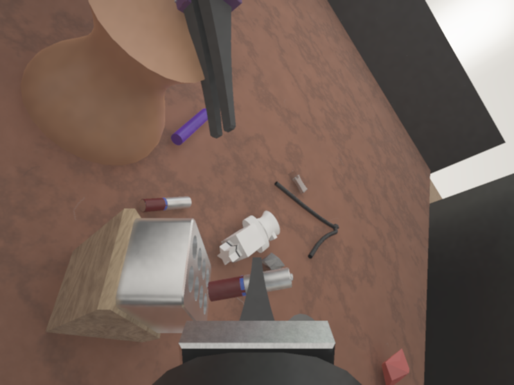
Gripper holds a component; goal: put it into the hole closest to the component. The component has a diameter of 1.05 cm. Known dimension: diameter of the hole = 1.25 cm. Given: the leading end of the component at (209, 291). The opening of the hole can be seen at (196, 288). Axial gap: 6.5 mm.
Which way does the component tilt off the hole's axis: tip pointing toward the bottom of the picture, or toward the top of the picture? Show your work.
Tip at (209, 291)
30 mm back along its center line: (264, 281)
If it were straight, that would be at (265, 291)
The difference has a component of 9.8 px toward the top of the picture
At about 1.95 px/mm, that's 9.8 / 1.95 = 5.0 mm
Its tail end leans asin(5.0 / 30) = 10° that way, so its tip points toward the bottom of the picture
=> Down

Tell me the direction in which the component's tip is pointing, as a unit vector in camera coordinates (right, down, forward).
[-0.98, 0.19, 0.03]

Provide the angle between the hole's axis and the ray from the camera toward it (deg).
80

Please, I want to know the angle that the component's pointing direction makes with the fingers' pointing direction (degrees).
91

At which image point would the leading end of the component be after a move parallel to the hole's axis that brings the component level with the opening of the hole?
(197, 291)
